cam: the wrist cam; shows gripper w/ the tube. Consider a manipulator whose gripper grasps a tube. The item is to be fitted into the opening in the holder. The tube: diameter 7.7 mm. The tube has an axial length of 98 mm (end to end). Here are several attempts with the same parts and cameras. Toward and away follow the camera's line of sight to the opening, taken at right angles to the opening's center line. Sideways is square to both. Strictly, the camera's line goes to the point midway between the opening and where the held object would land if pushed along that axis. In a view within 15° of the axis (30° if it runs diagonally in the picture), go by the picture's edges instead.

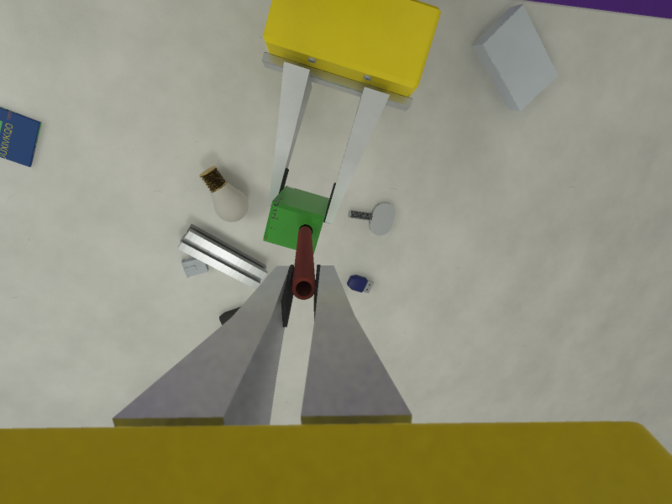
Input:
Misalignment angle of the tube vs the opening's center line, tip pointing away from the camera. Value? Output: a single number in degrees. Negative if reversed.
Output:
+8
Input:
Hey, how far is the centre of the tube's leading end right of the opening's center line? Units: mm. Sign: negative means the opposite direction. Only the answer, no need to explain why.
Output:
0
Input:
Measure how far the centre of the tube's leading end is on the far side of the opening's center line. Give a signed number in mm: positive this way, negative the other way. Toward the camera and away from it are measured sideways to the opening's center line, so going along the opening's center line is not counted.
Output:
0
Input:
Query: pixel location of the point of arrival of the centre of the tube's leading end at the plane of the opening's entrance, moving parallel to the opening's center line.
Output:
[305, 231]
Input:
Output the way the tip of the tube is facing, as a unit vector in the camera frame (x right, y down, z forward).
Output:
[-0.07, -0.22, 0.97]

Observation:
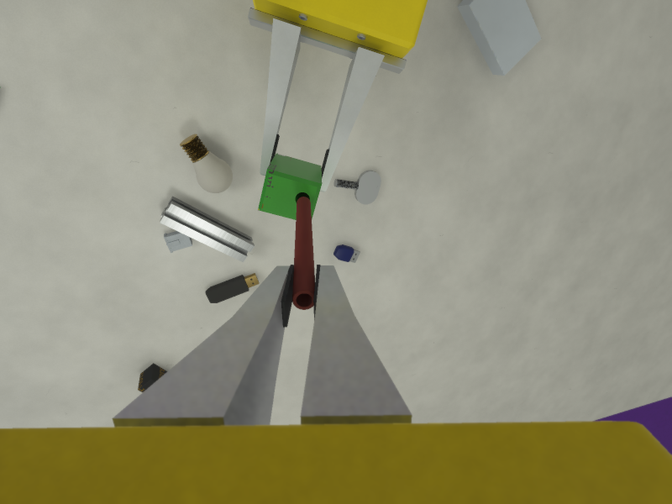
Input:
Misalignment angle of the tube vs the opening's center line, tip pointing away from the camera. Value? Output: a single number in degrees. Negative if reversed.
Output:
-2
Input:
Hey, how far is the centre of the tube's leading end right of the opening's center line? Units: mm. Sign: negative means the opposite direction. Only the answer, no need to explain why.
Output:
+1
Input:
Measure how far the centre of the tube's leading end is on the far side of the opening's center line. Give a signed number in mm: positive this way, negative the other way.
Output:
+1
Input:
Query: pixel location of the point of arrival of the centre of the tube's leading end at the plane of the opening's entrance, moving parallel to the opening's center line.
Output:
[303, 201]
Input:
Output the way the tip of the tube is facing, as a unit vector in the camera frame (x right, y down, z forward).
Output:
[-0.07, -0.42, 0.90]

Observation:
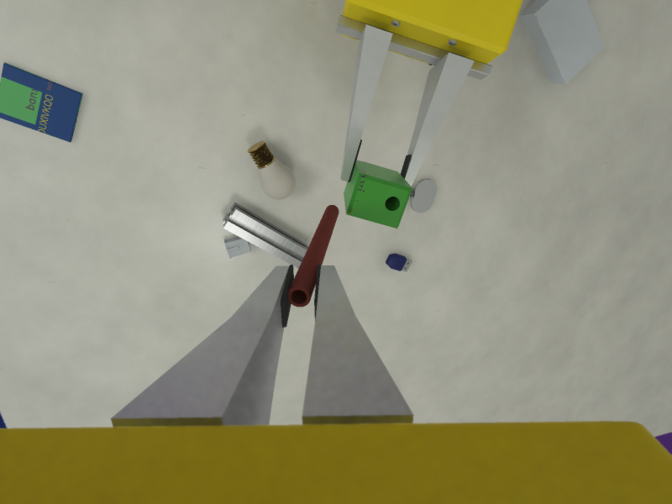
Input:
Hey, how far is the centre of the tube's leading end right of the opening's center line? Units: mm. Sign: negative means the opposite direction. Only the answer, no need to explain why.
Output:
-33
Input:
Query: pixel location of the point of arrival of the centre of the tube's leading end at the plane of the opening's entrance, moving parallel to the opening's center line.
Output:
[332, 210]
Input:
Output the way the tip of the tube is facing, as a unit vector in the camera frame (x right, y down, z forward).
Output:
[0.11, -0.37, 0.92]
